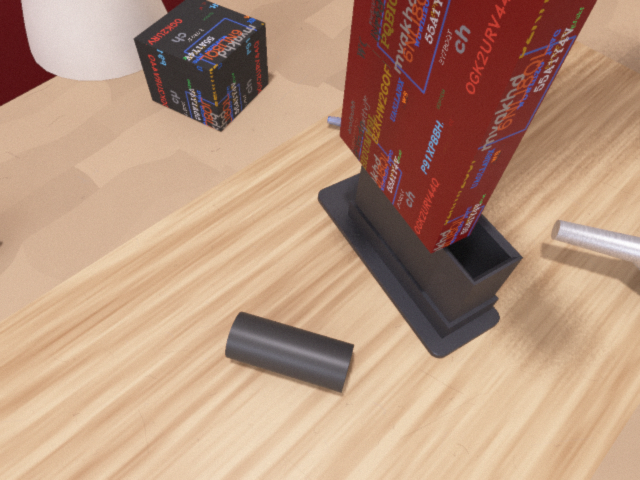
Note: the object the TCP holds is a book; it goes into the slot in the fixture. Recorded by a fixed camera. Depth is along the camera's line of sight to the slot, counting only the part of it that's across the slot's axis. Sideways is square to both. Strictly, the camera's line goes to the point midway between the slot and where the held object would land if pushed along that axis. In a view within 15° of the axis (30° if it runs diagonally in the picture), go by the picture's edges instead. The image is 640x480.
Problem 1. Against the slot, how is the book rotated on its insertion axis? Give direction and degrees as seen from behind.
Clockwise 2°

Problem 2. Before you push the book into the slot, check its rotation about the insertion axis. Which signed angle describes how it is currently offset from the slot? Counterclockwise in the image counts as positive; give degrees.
-2°

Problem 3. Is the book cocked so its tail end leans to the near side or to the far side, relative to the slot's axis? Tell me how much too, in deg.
0°
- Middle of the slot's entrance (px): (437, 202)
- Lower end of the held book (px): (399, 184)
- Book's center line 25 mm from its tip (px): (411, 143)
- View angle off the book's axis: 42°
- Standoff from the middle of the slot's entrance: 0.51 cm
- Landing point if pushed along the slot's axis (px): (397, 191)
